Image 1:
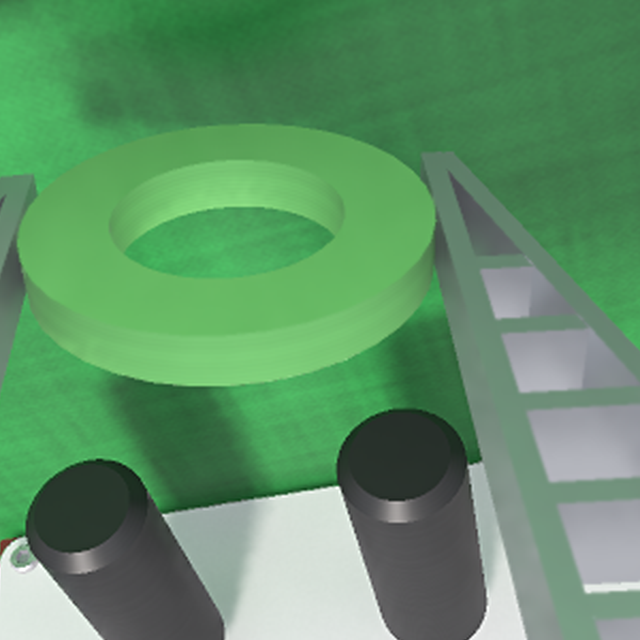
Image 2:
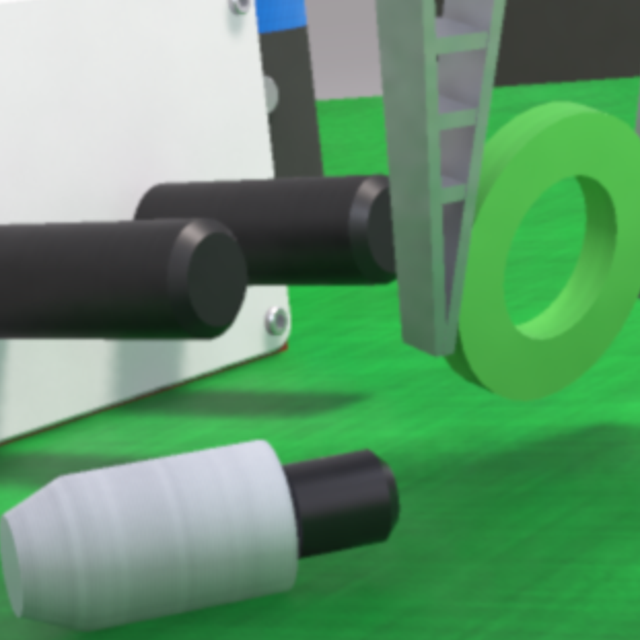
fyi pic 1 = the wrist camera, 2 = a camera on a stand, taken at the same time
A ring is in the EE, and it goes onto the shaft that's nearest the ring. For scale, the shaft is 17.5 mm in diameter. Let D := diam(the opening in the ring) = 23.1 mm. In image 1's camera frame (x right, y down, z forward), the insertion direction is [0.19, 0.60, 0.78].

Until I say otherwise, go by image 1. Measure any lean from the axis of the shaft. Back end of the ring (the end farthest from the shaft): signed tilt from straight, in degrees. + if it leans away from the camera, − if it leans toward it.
15°

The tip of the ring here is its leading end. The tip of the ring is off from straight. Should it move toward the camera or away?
away

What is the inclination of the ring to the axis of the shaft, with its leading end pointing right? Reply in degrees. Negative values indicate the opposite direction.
-12

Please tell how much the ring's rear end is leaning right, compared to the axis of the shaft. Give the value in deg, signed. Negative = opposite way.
12

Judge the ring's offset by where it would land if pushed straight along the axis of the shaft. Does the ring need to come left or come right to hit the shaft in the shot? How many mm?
Right, 12.1 mm
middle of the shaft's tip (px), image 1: (399, 455)
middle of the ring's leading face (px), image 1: (231, 263)
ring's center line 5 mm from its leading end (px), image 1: (227, 220)
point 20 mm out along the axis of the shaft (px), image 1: (379, 369)
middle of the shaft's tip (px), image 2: (217, 279)
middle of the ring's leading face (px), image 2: (530, 245)
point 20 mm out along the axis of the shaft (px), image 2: (330, 278)
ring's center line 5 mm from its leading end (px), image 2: (558, 256)
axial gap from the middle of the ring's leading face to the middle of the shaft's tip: 45.5 mm
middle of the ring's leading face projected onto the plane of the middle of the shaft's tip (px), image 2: (267, 250)
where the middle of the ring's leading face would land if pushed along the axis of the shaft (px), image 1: (311, 484)

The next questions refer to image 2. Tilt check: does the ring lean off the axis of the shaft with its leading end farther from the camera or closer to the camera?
farther

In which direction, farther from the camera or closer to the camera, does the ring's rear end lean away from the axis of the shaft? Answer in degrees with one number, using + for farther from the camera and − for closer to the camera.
-7

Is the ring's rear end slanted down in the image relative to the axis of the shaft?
yes

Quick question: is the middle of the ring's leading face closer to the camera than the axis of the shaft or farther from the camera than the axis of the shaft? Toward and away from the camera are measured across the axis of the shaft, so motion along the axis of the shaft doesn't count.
farther
